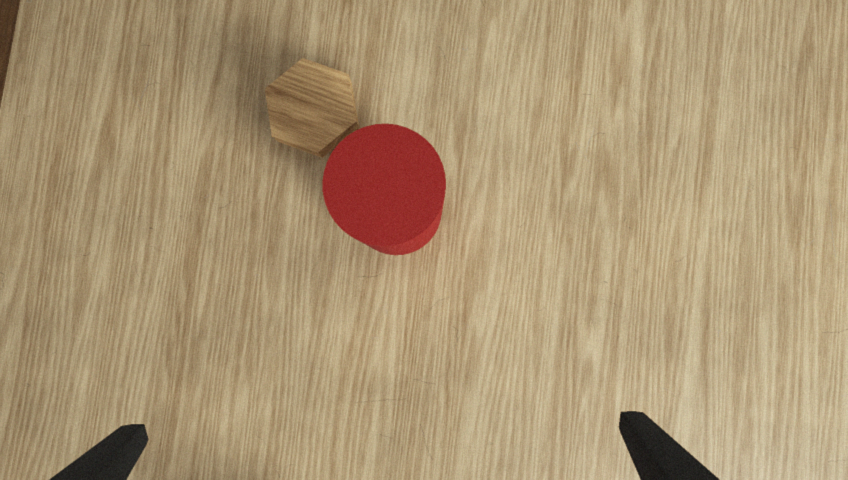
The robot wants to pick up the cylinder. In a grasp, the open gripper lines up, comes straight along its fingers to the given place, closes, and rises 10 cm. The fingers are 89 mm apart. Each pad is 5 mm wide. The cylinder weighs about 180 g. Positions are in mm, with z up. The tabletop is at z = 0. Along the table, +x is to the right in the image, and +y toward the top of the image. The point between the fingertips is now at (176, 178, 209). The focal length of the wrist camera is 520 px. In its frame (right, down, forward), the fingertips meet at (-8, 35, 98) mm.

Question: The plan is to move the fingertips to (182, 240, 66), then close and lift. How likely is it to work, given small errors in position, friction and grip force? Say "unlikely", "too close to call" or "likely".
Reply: too close to call

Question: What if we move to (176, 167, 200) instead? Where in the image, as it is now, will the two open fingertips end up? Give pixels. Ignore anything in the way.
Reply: (169, 473) and (604, 462)

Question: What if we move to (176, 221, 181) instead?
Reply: (215, 220) and (573, 210)

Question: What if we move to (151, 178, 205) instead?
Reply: (33, 425) and (484, 413)

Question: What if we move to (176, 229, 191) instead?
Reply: (199, 181) and (584, 169)

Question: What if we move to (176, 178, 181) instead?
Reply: (210, 397) and (576, 388)

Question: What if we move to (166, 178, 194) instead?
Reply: (140, 411) and (549, 401)
